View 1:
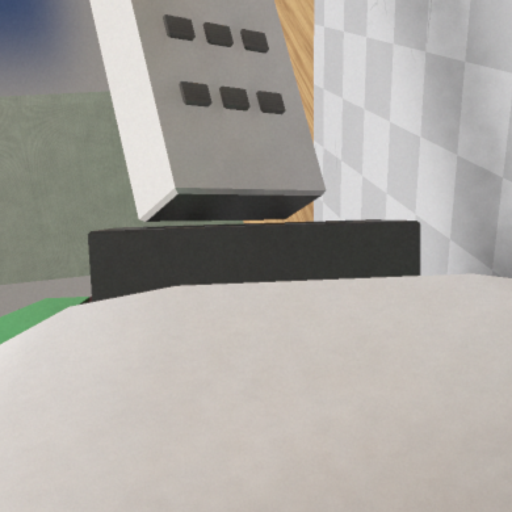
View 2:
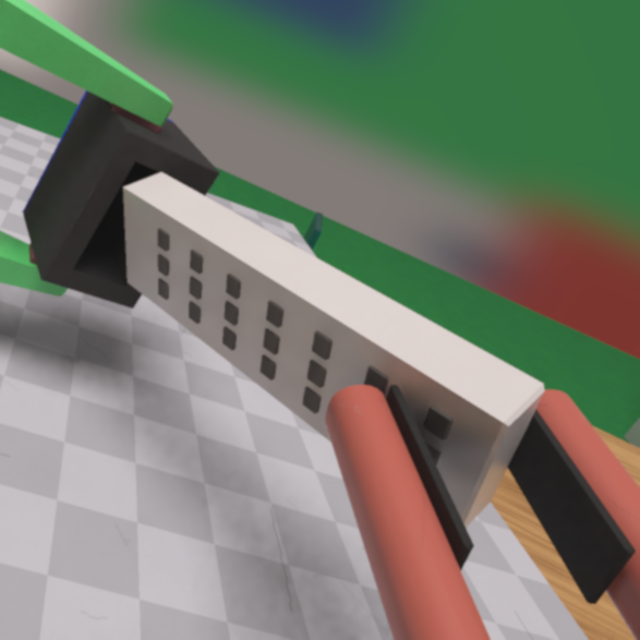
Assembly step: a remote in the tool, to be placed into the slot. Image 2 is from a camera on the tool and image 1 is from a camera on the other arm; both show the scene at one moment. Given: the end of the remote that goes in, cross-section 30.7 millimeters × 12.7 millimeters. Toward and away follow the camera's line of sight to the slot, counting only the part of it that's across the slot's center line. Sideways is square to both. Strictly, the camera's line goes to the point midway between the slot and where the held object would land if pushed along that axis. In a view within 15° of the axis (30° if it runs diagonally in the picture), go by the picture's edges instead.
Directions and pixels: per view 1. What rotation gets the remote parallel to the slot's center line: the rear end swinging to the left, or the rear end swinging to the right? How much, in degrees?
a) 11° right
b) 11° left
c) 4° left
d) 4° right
a

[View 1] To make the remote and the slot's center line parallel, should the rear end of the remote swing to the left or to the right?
right

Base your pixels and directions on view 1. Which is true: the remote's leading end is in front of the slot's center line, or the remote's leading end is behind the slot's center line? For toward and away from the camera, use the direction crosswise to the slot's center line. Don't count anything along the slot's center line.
behind

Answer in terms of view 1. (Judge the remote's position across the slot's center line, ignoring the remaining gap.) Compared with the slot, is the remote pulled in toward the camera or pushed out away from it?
Pushed out

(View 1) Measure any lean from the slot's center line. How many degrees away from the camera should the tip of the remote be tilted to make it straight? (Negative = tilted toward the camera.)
18°

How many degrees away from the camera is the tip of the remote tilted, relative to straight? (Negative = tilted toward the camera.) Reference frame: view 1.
-18°

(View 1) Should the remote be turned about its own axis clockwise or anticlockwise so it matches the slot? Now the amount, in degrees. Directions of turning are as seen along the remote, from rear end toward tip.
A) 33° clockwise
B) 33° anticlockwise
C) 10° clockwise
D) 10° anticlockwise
A
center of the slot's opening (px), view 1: (251, 224)
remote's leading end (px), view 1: (237, 208)
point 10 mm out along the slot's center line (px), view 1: (249, 164)
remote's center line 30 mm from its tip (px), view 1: (197, 50)
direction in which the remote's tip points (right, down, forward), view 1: [0.25, 0.95, -0.17]
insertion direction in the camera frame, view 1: [0.03, 0.99, 0.13]
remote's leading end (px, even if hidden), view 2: (142, 228)
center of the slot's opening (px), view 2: (130, 227)
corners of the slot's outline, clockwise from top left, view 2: (135, 161), (189, 185), (125, 286), (72, 269)
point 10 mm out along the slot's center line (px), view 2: (140, 246)
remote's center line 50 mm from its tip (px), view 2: (281, 321)
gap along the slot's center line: 2.8 mm
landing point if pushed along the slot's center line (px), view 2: (139, 223)
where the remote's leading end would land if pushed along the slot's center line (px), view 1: (237, 224)
